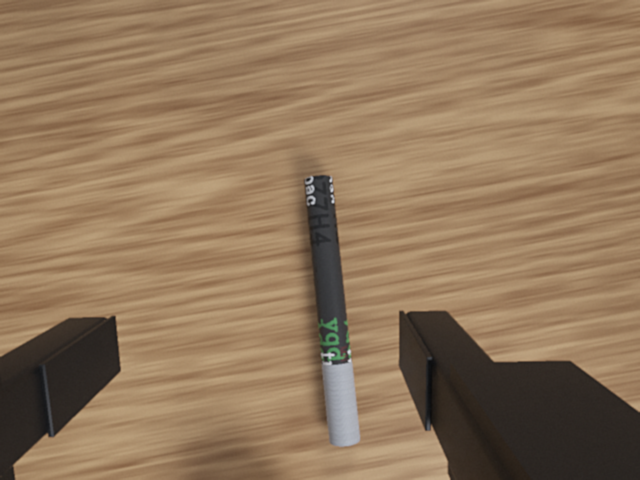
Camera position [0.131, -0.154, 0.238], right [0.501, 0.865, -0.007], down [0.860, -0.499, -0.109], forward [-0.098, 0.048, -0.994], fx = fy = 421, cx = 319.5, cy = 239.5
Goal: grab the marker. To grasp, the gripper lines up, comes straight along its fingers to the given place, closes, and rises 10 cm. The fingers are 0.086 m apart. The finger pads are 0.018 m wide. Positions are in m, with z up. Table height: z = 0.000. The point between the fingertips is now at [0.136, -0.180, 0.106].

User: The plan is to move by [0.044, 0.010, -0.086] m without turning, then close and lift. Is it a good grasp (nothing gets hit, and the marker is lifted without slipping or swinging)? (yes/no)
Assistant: no

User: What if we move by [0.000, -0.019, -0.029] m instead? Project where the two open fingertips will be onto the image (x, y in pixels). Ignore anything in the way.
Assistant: [111, 358] and [341, 354]

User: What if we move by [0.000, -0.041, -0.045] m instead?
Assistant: [83, 379] and [293, 375]

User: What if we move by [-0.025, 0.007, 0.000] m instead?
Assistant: [102, 260] and [376, 255]

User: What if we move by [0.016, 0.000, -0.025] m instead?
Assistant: [172, 373] and [409, 369]

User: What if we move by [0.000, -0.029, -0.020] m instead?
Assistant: [73, 377] and [318, 373]

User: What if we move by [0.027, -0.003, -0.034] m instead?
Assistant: [188, 397] and [413, 393]

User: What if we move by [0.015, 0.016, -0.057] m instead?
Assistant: [228, 337] and [424, 333]

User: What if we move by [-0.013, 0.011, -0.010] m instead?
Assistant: [145, 286] and [402, 281]
